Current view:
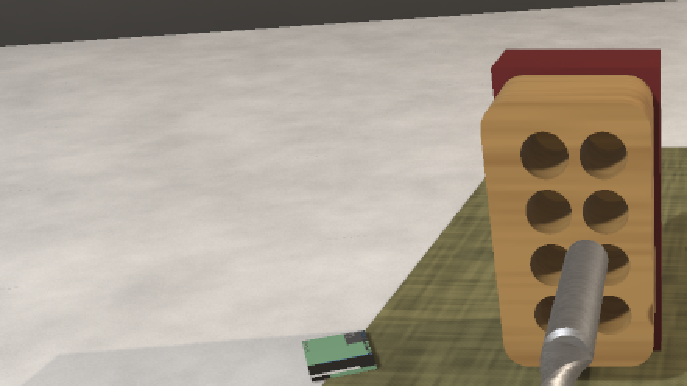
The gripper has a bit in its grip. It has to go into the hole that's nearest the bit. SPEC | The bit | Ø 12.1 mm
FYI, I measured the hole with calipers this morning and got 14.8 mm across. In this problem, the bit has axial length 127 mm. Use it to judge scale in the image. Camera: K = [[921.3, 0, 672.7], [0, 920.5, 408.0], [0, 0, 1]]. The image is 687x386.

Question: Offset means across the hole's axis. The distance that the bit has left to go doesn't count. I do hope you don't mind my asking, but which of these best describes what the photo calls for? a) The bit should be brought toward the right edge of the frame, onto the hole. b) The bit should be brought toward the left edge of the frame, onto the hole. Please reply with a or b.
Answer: a
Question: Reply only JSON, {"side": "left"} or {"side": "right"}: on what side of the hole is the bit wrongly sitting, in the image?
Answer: {"side": "left"}
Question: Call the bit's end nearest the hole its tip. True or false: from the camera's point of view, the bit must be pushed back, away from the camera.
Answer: False
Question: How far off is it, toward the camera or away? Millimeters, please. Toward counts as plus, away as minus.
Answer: -1 mm
